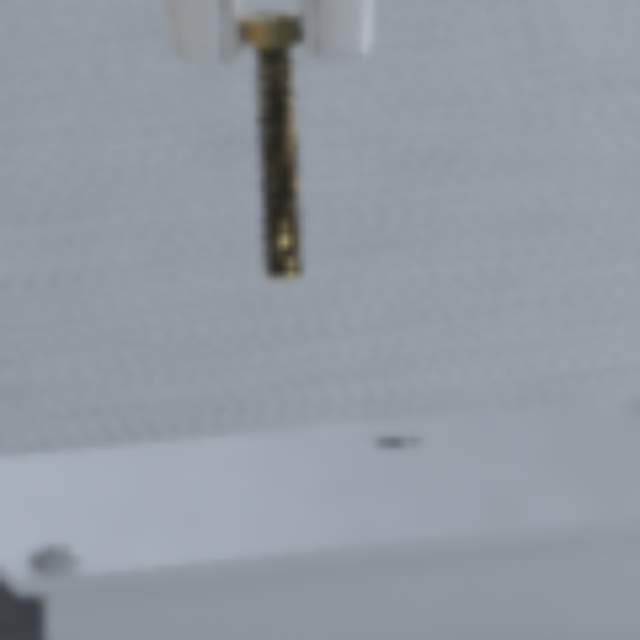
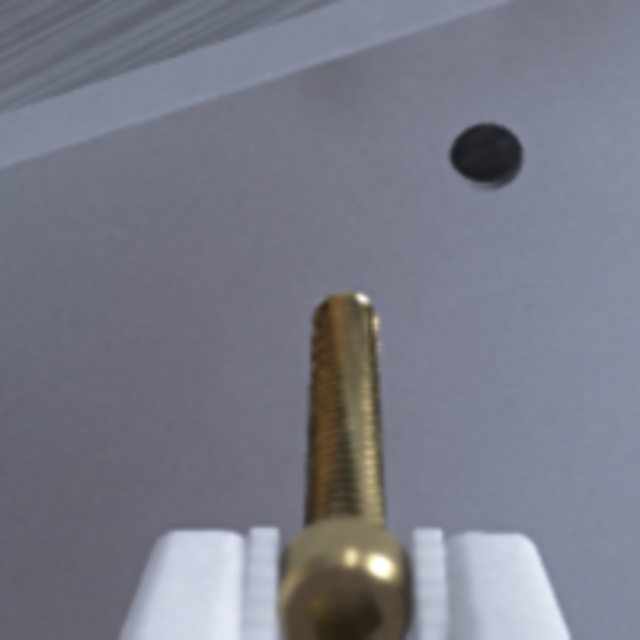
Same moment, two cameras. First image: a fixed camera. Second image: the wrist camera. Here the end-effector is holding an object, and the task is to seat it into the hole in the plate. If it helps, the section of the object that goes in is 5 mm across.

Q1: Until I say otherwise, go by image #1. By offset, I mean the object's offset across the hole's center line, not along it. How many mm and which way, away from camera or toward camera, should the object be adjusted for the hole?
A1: 2.3 mm away from the camera.
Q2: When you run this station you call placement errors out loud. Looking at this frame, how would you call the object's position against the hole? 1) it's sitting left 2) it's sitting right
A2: 1
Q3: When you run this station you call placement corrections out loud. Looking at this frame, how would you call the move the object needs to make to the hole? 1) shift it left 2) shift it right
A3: 2
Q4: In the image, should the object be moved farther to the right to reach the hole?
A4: Yes
